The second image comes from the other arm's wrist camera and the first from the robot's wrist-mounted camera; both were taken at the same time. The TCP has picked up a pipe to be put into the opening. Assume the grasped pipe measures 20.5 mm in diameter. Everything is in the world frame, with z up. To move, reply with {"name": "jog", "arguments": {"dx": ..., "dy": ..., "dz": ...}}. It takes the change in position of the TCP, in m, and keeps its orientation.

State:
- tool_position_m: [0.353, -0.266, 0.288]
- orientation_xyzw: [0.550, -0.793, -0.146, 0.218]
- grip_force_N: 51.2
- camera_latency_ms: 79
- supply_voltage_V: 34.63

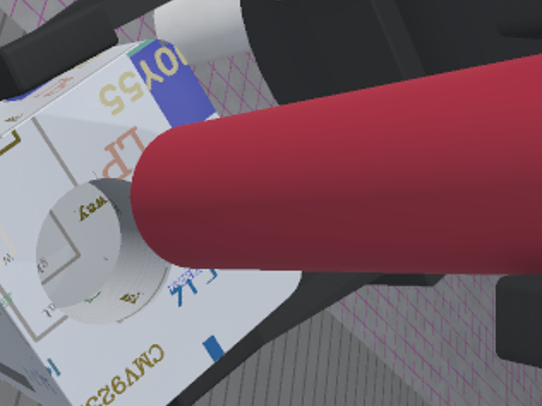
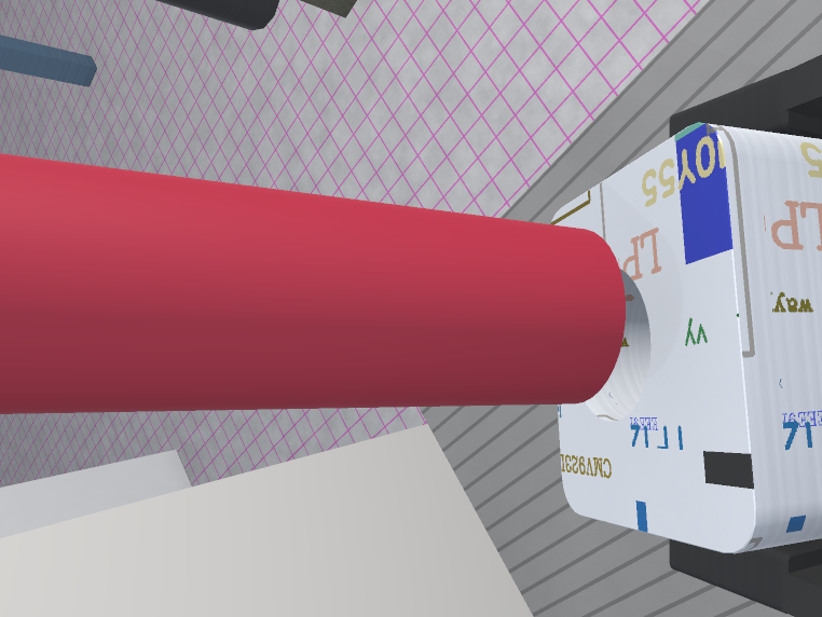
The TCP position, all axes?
[0.353, -0.266, 0.288]
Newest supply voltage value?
34.63 V
